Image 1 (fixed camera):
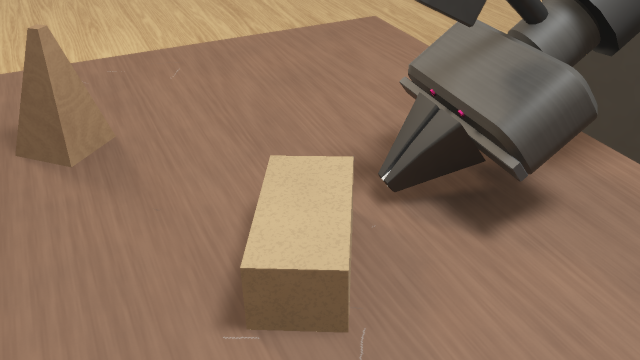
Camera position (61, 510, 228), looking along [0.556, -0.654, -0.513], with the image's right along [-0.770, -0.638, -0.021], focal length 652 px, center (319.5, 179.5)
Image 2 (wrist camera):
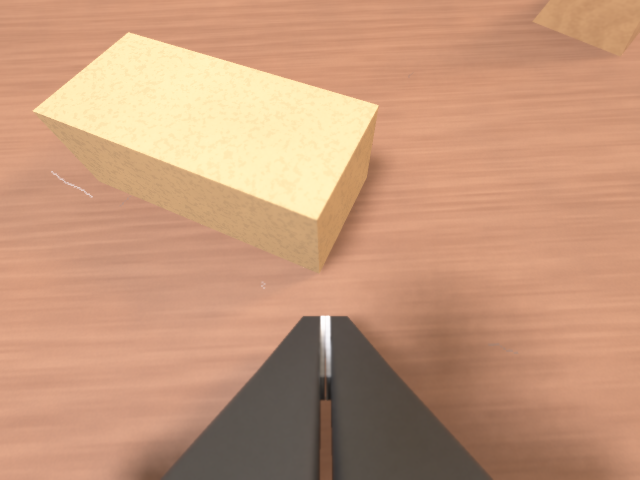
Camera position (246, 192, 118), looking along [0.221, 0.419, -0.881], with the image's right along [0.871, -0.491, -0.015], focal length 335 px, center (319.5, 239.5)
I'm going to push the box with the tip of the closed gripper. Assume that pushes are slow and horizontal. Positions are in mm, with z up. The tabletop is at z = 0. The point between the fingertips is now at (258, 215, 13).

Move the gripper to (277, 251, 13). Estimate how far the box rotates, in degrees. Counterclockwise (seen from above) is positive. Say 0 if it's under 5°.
11

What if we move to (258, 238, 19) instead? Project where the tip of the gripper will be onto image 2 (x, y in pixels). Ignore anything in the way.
(289, 259)
